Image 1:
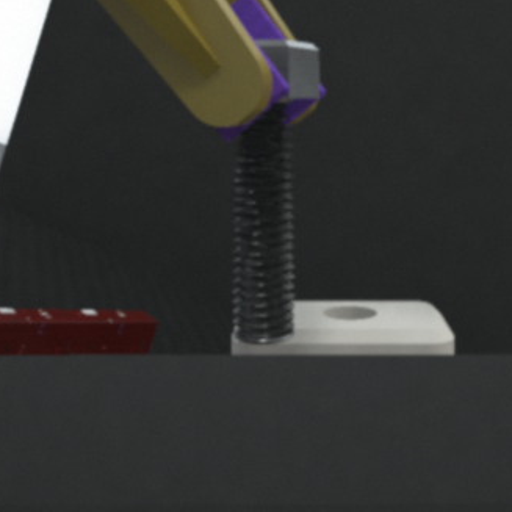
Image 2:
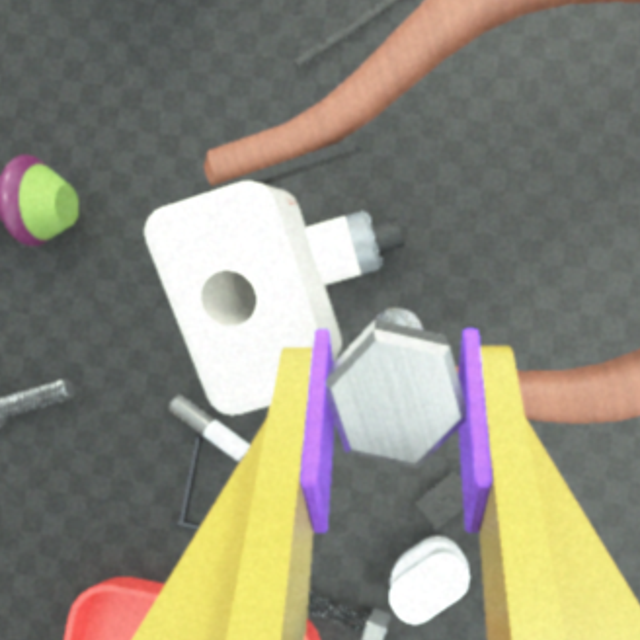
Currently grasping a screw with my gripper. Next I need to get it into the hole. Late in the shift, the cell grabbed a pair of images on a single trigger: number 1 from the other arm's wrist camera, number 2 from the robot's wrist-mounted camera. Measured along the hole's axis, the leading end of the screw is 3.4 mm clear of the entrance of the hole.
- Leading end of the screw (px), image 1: (264, 336)
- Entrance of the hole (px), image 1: (349, 312)
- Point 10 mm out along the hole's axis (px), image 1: (350, 262)
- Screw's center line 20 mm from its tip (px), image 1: (263, 212)
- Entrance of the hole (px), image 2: (228, 298)
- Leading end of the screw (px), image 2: (396, 333)
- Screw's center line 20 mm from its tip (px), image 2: (396, 356)
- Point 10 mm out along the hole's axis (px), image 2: (214, 305)
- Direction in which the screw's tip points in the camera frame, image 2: [0.00, -0.28, 0.96]
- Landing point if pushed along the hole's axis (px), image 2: (396, 330)
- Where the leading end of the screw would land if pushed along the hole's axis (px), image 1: (264, 357)
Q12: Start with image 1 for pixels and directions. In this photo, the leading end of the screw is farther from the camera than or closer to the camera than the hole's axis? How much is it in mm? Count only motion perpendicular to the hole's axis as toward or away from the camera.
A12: 28.3 mm closer
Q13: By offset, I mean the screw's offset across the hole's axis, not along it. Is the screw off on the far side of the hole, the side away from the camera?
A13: No
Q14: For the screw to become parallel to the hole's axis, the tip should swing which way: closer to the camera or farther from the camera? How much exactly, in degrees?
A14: 0°
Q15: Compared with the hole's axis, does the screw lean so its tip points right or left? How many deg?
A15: 0°
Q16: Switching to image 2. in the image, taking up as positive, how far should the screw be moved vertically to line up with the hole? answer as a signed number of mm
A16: +6.1 mm
